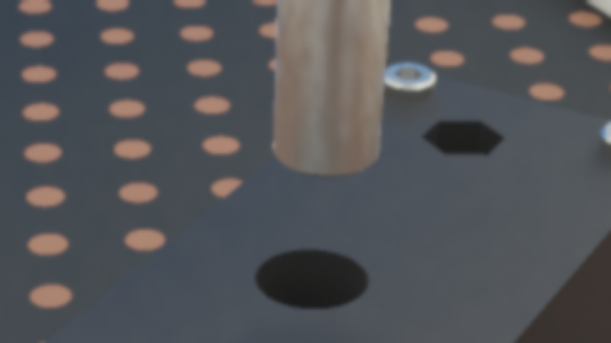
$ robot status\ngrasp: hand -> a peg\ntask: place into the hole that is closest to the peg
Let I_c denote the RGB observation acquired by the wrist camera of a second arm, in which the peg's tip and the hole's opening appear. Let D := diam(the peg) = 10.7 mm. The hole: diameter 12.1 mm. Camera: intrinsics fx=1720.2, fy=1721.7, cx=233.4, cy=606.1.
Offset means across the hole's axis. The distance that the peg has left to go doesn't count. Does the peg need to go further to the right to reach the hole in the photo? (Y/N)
N
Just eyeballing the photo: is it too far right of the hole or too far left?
It's too far right.
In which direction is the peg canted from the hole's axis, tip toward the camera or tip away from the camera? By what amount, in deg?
0 degrees
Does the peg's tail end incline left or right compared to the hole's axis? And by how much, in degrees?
0 degrees
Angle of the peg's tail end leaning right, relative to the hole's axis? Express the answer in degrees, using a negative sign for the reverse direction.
0
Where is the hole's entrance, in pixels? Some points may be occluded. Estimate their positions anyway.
[311, 278]
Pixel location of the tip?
[326, 154]
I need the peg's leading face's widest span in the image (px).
93 px
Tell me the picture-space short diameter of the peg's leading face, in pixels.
44 px
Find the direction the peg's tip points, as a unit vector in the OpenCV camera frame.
[-0.01, 0.74, 0.67]
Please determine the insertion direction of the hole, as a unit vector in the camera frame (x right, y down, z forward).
[-0.01, 0.74, 0.67]
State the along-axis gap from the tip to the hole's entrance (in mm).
14.3 mm
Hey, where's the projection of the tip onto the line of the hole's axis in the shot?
[317, 155]
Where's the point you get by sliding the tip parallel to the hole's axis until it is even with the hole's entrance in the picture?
[319, 278]
